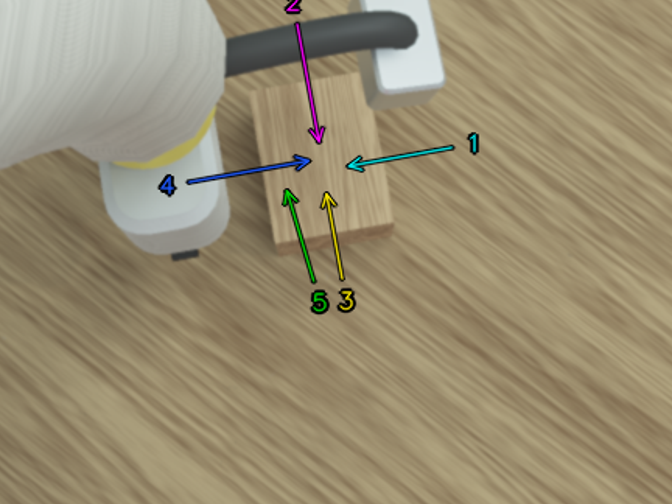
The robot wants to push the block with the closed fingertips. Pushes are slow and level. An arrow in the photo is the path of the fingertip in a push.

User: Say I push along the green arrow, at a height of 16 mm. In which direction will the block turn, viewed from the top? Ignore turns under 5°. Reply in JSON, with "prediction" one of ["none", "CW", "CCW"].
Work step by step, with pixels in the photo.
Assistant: The push goes from (313, 281) to (287, 190).
In the photo, it goes mostly up.
The center of mass is at (321, 165).
The push's line passes left of the center of mass.
Pushing up, left of the center of mass, turns it clockwise.
Answer: {"prediction": "CW"}
